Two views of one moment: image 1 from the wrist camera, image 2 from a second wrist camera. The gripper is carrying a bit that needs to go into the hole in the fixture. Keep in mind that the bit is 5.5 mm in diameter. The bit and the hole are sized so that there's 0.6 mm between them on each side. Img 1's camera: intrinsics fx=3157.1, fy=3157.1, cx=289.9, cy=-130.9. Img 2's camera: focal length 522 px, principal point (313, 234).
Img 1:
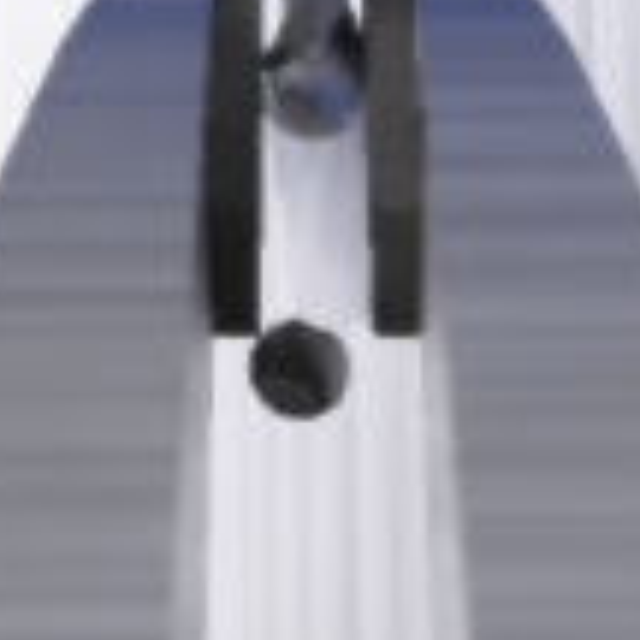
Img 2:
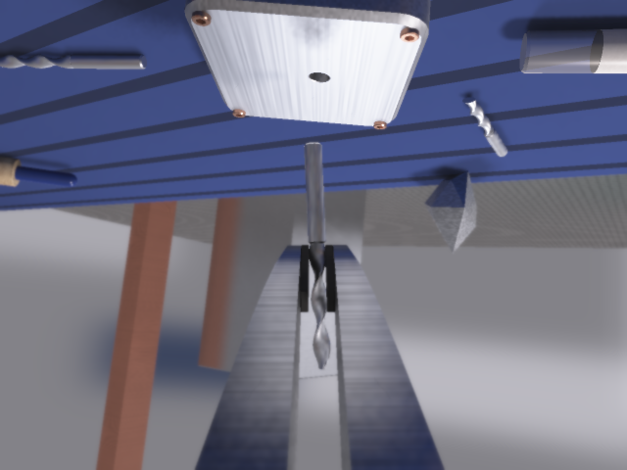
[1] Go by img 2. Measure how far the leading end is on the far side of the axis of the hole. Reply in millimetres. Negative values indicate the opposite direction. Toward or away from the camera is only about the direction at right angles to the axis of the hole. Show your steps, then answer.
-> Img 2: leading end at (312, 143), hole at (319, 77)
Img 1: leading end at (334, 290), hole at (300, 368)
Let g be the gap along the axis, d the offset away from img 2's camera, and s the offset to the right in img 2
s ≈ -0.1 mm
In img 2 it looks 19.9 mm out along the axis: 0.91 g + 0.42 d = 19.9
In img 1 it looks 5.2 mm out along the axis: 0.24 g + 0.91 d - 0.33 s = 5.2
Solving: g = 21.9 mm, d = -0.1 mm
=> -0.1

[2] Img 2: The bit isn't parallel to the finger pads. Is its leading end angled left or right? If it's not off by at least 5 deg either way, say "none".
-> none

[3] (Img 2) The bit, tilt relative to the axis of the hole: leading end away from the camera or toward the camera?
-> toward
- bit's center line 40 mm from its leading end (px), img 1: (307, 17)
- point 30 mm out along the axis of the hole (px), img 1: (346, 255)
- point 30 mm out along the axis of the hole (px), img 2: (310, 168)
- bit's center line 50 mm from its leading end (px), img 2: (319, 304)
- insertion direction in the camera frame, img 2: [0.09, -0.99, 0.14]
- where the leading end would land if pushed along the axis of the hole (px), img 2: (319, 77)
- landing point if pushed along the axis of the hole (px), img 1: (301, 370)

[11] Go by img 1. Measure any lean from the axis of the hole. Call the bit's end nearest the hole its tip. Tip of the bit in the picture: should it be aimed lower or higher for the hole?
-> higher

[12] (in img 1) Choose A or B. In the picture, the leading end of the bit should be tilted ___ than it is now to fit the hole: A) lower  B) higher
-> B
